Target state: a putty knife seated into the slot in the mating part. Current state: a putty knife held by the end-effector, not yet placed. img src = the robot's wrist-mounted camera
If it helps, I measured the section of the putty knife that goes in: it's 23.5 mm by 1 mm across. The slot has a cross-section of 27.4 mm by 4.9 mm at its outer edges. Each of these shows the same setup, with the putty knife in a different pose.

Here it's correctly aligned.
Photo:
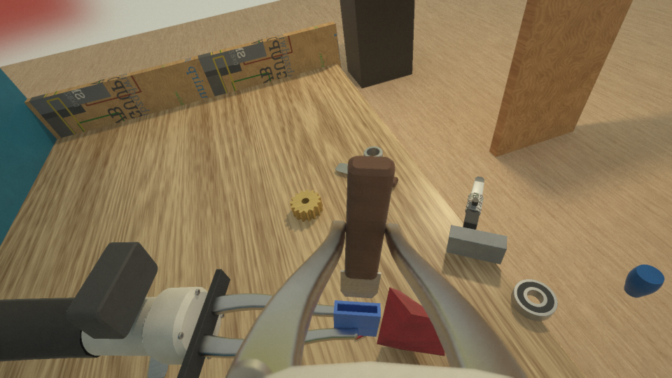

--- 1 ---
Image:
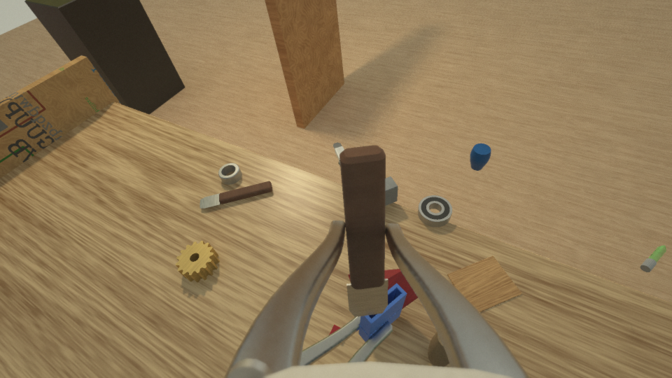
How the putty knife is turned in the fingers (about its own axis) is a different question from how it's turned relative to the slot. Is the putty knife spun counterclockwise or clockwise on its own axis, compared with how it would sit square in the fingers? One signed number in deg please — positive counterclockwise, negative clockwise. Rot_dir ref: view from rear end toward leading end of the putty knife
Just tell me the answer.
9.7
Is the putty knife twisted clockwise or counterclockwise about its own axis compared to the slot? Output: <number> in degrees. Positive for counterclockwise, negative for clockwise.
-32.3
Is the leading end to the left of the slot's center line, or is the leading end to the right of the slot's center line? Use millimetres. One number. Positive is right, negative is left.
-8
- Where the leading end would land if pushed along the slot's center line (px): (368, 317)

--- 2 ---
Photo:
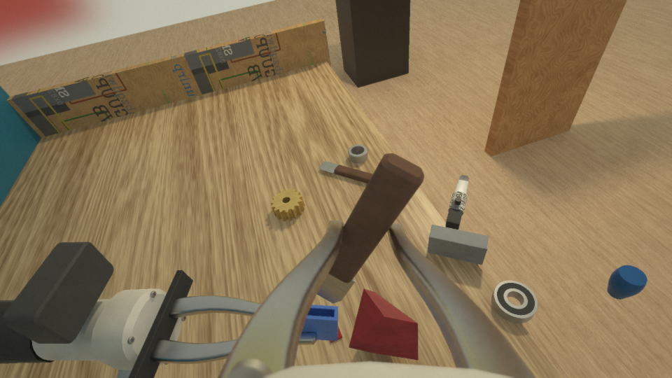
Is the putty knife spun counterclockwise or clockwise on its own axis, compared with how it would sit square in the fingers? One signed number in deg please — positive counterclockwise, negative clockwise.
-18.0
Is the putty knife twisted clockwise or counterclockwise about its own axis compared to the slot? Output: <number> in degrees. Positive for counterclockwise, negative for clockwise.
-18.4
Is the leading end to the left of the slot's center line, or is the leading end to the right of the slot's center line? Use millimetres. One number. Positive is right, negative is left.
6
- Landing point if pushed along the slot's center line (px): (321, 304)

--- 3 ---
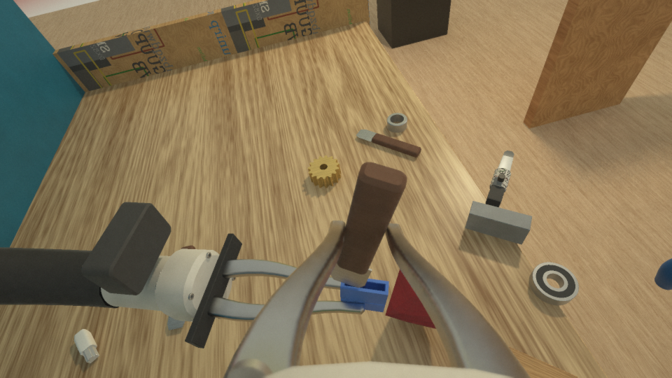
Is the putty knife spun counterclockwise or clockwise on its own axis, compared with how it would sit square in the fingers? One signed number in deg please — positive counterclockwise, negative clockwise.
-13.2
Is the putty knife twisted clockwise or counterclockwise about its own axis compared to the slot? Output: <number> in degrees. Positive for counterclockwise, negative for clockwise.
-8.3
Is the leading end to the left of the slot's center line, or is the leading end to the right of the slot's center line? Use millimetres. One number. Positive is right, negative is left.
-12
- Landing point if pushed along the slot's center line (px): (346, 284)

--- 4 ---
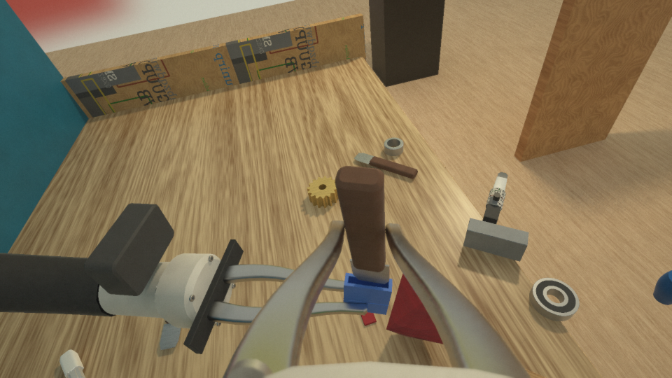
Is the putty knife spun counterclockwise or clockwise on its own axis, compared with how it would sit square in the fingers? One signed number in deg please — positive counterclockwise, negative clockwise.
-8.5
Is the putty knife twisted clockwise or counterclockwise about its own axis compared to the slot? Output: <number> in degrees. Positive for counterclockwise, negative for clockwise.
-4.4
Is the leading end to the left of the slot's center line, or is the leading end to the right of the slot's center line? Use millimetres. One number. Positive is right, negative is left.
2
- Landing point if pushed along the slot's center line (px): (371, 282)

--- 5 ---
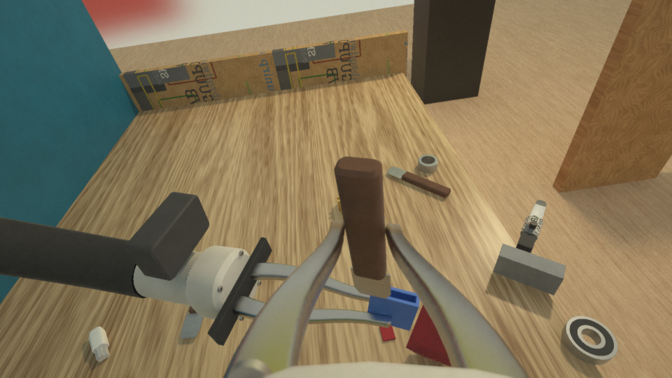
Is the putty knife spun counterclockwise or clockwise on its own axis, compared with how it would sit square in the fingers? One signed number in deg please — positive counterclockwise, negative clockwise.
-12.7
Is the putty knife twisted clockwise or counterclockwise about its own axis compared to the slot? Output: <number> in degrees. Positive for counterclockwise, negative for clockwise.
-1.1
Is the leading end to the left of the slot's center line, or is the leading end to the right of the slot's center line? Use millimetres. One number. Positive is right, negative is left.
-14
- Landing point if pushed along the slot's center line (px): (372, 298)

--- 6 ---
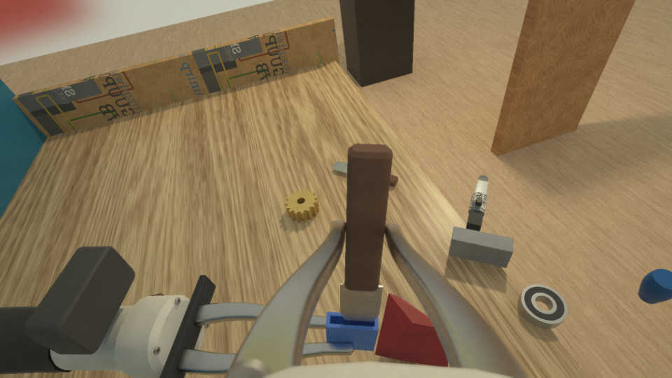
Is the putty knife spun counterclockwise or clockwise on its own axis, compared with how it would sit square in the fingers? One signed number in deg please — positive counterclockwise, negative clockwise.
-0.1
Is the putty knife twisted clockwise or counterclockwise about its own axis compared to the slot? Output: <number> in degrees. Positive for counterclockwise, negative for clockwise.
0.0
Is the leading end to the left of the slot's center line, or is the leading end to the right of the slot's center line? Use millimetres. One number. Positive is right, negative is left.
4
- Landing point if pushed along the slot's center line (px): (359, 321)

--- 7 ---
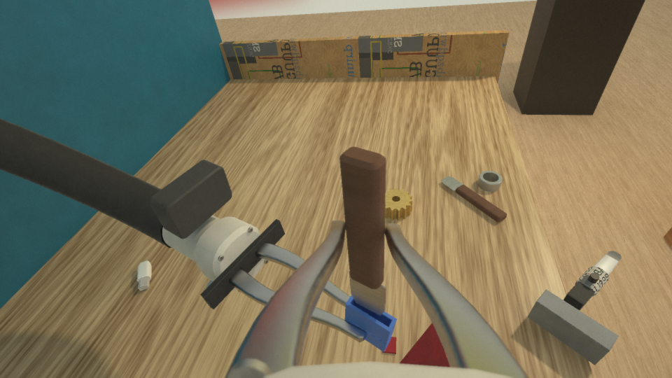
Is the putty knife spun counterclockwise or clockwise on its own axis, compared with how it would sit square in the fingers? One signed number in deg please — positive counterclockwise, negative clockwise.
-29.1
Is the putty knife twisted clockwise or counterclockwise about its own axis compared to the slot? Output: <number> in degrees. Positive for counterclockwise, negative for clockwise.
0.7
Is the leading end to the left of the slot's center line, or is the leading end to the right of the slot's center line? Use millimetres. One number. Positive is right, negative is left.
-2
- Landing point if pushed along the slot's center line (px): (367, 309)
